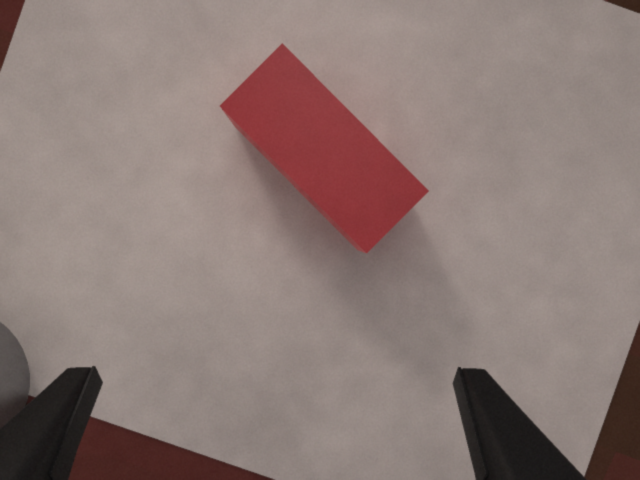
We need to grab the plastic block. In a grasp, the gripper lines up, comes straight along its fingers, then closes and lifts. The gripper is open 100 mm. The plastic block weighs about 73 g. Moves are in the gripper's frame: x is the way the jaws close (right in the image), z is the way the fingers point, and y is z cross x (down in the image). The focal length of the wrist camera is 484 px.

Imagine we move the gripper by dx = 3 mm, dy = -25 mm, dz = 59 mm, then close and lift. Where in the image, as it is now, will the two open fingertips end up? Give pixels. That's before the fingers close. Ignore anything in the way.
[147, 180] and [440, 182]

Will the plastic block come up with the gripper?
No.

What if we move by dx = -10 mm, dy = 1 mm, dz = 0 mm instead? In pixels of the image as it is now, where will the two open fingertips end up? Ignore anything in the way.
[65, 375] and [419, 376]

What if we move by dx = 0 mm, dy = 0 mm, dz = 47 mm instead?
[144, 259] and [426, 260]

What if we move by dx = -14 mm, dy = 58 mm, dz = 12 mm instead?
[116, 434] and [381, 434]
